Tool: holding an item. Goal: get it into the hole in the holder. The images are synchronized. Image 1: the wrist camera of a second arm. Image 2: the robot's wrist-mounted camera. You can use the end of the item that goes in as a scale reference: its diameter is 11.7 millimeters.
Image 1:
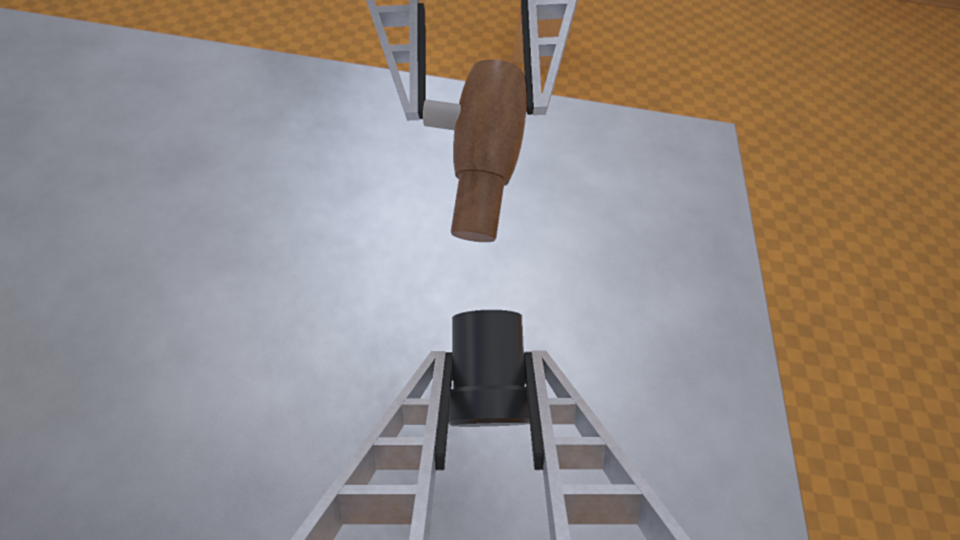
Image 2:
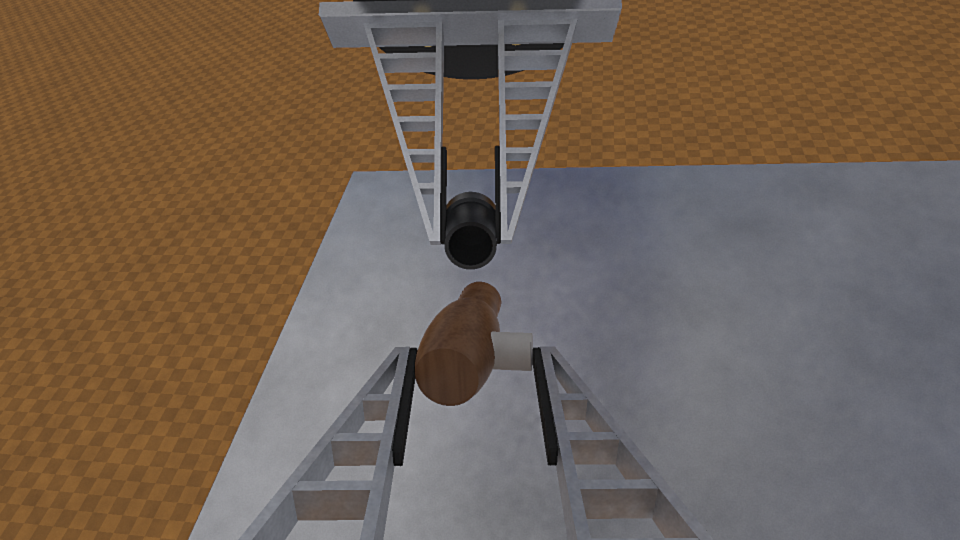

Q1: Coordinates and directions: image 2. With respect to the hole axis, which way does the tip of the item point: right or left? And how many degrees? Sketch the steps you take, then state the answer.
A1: Tip at (480, 300)
30 mm back along its center line: (459, 347)
If it were straight, that would be at (482, 363)
The difference has a component of 22.2 px left
At about 4.24 px/mm, that's 22.2 / 4.24 = 5.2 mm
Its tail end leans asin(5.2 / 30) = 10° that way, so its tip points right
=> 10° right

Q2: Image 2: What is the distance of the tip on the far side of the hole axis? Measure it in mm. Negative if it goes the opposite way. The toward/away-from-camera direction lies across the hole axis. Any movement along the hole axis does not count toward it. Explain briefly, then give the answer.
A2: Image 2: tip at (480, 300), hole at (470, 246)
Image 1: tip at (473, 237), hole at (487, 317)
Let g be the gap along the axis, d the offset away from image 2's camera, and s the offset to the right in image 2
s ≈ 3.0 mm
In image 2 it looks 15.2 mm out along the axis: 0.41 g + 0.91 d - 0.02 s = 15.2
In image 1 it looks 20.2 mm out along the axis: 0.98 g - 0.21 d = 20.2
Solving: g = 22.1 mm, d = 6.8 mm
=> 6.8

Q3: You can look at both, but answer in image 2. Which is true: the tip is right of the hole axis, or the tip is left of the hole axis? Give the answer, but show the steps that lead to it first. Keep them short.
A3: Tip at (480, 300), hole at (470, 246)
Gap along the axis ≈ 22.1 mm
Pushed straight in, it lands at (480, 265)
Its miss has a component of 9.6 px right
Scale that way ≈ 3.21 px/mm
Offset = 9.6 / 3.21 = 3.0 mm
=> Right

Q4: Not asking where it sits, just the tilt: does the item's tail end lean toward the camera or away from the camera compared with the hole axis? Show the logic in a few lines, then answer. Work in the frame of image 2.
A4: Tip at (480, 300)
30 mm back along its center line: (459, 347)
If it were straight, that would be at (482, 363)
The difference has a component of 13.5 px toward the camera
At about 3.51 px/mm, that's 13.5 / 3.51 = 3.8 mm
Its tail end leans asin(3.8 / 30) = 7° that way, so its tip points away from the camera
=> Toward

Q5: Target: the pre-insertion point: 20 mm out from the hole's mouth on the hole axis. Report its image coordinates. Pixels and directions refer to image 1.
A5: (484, 235)

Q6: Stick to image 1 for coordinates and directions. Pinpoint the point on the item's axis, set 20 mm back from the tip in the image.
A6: (484, 161)

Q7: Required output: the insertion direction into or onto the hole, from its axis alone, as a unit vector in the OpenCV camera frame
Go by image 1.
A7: [0.03, 0.96, -0.28]

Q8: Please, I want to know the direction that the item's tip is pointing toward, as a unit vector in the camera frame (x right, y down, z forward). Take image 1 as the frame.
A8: [-0.14, 0.98, -0.15]

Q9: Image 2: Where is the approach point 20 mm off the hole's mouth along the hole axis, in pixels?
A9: (470, 275)

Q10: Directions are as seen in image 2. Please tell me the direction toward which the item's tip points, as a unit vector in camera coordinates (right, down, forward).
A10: [0.17, -0.33, 0.93]

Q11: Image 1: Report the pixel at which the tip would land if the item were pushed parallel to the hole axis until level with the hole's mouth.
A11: (475, 323)

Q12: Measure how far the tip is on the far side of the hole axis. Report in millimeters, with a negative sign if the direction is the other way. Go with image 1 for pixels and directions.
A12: 6.8
